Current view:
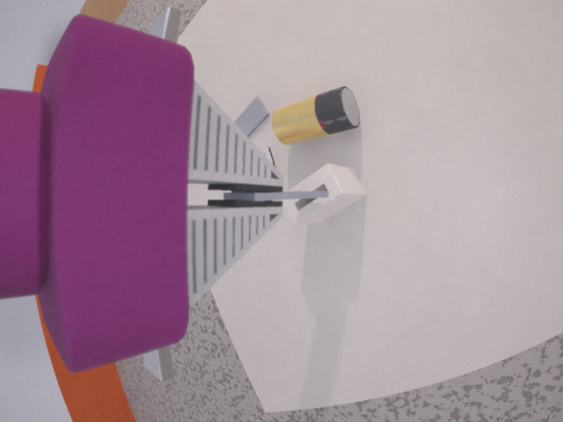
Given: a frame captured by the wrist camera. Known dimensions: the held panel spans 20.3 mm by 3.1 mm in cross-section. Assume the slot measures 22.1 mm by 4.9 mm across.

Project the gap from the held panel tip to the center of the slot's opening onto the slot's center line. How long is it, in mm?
2.8 mm

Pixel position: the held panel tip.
(313, 193)

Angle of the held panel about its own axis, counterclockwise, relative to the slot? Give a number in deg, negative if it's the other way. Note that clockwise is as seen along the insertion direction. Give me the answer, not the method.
-31

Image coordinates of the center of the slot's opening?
(310, 197)

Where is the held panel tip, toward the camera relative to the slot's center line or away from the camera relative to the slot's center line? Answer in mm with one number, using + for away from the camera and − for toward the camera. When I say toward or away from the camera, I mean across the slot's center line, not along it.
-3.3

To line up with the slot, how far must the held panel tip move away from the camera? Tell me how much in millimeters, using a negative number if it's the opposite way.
3.3

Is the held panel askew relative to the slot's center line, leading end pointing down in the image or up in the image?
up

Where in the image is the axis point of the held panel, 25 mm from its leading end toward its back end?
(280, 195)

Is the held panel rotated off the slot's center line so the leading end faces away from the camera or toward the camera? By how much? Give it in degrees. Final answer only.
5 degrees toward

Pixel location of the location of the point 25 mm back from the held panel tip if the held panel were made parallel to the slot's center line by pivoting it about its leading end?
(284, 192)

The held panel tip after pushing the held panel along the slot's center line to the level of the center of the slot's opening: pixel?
(315, 194)
